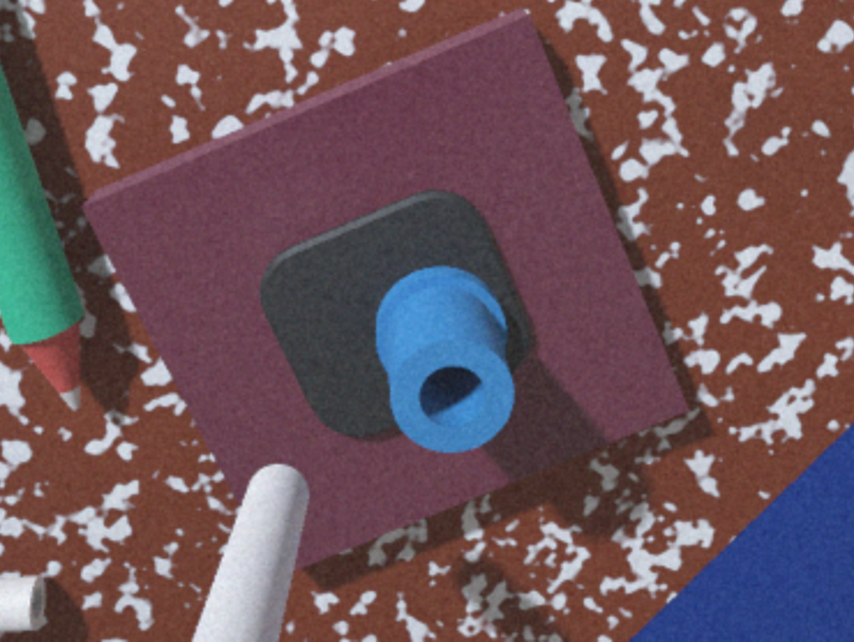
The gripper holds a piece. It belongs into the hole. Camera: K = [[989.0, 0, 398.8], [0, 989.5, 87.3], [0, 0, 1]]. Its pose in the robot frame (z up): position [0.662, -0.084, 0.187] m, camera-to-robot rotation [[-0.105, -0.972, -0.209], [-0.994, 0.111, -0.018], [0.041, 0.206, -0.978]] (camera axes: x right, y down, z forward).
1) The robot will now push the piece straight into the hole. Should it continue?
No. Swing the piece's tail end 3° right and 10° to the far side, pivoting on its tip. Move the piece 29 mm right and 15 mm to the near side. Then guide it straight in.
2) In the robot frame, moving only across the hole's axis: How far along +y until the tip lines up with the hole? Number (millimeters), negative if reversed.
-30
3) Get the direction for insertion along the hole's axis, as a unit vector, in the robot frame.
[0.00, 0.00, -1.00]
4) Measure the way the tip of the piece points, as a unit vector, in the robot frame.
[-0.18, -0.03, -0.98]
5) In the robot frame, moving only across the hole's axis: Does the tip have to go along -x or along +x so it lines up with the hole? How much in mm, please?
12 mm +x
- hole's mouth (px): [452, 396]
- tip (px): [278, 494]
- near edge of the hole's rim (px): [452, 365]
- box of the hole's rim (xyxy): [419, 365, 485, 426]
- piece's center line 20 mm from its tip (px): [260, 556]
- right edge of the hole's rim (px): [485, 395]
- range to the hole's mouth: 17.0 cm
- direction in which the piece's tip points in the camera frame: [0.00, -0.03, 1.00]
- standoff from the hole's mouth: 3 mm
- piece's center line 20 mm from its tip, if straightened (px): [267, 579]
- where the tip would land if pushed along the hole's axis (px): [279, 483]
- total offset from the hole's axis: 32 mm
